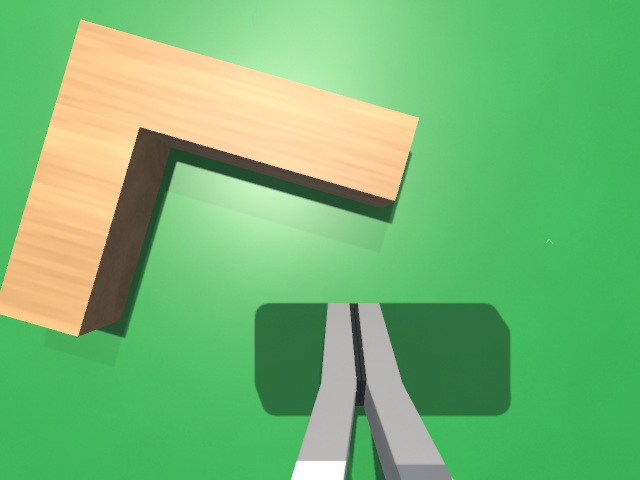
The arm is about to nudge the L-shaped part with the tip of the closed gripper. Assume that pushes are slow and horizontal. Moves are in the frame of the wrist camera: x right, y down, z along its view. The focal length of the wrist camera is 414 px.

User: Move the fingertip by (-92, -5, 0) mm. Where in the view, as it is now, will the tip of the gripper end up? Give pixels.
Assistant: (29, 299)

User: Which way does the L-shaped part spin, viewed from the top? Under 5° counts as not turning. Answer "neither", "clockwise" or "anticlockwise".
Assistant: clockwise

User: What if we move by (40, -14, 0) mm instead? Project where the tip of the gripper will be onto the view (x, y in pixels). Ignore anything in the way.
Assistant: (491, 266)

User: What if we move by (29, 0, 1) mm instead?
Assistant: (452, 315)
